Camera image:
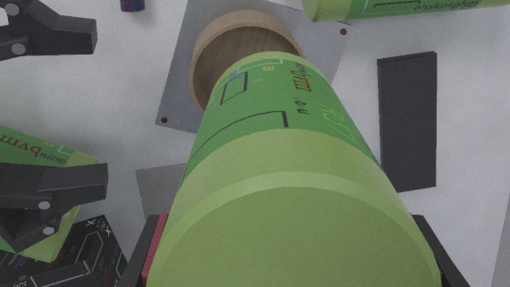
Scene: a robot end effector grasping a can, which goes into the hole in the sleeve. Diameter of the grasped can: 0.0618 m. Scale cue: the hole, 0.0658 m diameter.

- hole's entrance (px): (249, 80)
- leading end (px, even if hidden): (272, 112)
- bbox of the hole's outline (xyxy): [193, 26, 304, 130]
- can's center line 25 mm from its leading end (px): (274, 135)
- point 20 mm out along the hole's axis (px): (252, 95)
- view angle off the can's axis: 21.4°
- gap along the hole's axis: 42.5 mm
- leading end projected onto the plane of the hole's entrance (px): (263, 78)
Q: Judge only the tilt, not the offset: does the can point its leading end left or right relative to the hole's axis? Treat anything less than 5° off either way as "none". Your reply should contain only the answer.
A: none
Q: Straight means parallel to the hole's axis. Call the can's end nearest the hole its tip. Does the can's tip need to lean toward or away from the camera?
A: It needs to lean toward the camera.
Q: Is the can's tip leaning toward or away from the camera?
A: It's leaning away from the camera.
